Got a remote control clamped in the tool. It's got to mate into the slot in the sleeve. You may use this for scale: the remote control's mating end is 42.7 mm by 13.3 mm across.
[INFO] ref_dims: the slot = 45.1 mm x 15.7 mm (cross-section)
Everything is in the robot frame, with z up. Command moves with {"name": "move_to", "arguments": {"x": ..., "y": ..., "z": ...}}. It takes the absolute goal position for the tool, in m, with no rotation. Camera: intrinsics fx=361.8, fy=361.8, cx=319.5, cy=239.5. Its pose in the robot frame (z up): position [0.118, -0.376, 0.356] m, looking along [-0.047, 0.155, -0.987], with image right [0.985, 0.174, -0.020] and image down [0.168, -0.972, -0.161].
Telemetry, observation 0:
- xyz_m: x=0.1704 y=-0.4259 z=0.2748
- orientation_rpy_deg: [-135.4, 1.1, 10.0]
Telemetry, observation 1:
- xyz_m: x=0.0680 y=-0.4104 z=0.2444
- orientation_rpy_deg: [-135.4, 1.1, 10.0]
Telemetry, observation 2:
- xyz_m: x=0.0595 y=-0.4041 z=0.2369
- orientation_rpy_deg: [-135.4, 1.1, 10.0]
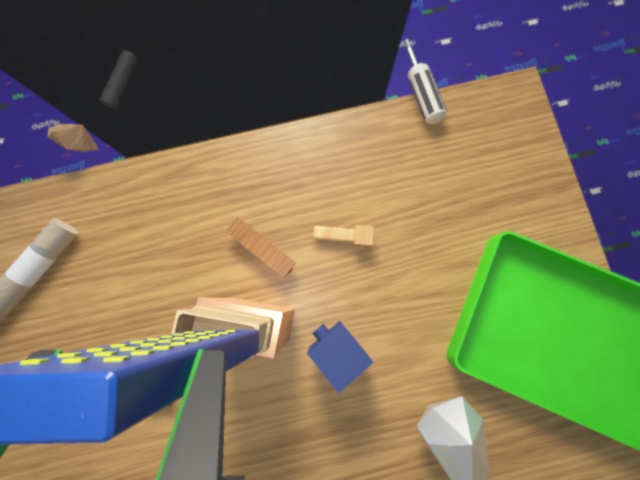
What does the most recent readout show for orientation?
[-135.4, 1.1, 10.0]

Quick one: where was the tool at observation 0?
x=0.1704 y=-0.4259 z=0.2748
